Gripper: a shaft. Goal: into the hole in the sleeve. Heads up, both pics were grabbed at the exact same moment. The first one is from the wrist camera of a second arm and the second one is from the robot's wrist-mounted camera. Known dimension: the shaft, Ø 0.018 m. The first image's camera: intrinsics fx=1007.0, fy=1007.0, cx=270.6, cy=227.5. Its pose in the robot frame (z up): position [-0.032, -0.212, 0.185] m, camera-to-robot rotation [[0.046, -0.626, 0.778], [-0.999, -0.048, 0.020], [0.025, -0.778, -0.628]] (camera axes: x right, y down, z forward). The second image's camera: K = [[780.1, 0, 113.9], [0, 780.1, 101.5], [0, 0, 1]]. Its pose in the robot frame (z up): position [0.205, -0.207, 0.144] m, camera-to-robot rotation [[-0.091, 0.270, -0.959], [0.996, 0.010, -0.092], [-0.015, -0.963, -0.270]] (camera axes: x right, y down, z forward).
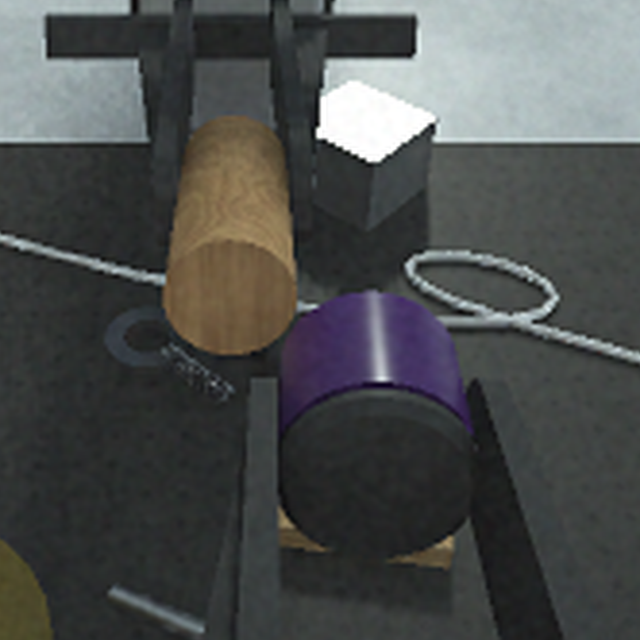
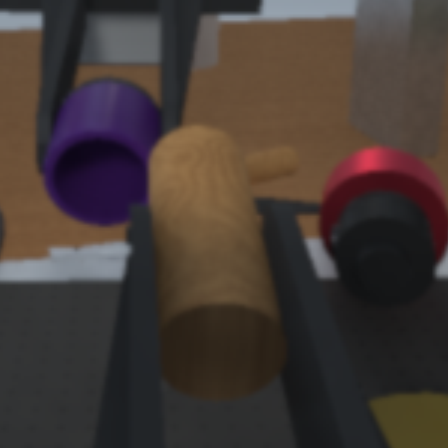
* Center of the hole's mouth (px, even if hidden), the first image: x=368, y=366
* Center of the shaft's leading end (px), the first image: x=230, y=298
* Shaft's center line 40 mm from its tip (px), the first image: x=234, y=178
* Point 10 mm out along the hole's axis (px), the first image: x=364, y=326
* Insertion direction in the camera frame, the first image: [-0.04, 0.45, -0.89]
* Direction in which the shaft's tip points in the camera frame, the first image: [0.02, 0.45, -0.89]
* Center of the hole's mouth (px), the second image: x=100, y=180
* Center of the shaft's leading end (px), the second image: x=196, y=167
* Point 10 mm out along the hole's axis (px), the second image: x=95, y=209
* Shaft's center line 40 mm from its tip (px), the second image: x=215, y=320
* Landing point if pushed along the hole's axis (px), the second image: x=196, y=153
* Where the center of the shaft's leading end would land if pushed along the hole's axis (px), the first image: x=227, y=318
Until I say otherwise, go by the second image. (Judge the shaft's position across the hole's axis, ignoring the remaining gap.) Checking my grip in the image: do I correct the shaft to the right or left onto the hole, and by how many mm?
Left, 18.2 mm
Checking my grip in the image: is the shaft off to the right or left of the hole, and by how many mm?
Right, 18.2 mm
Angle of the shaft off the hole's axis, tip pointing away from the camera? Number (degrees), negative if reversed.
0
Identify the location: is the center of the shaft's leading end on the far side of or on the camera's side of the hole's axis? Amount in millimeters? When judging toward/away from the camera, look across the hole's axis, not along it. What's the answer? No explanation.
Camera's side, 8.1 mm
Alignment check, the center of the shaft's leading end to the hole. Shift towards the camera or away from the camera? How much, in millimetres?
Away, 8.1 mm
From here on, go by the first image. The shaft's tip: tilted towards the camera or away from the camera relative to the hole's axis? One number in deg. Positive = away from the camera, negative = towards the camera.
0
